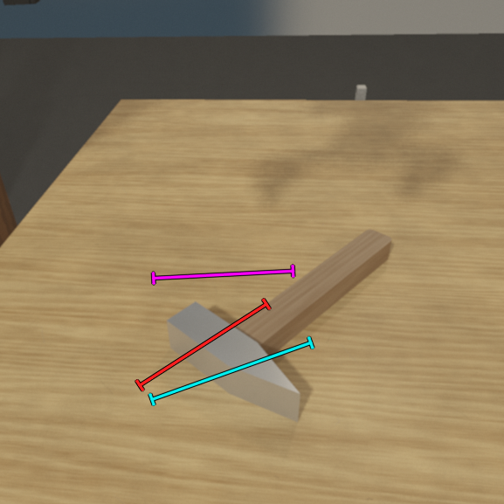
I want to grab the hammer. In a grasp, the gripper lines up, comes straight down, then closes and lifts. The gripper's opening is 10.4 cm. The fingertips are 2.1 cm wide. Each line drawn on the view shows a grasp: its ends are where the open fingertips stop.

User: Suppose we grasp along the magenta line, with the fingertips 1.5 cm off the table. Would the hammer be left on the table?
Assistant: Yes.
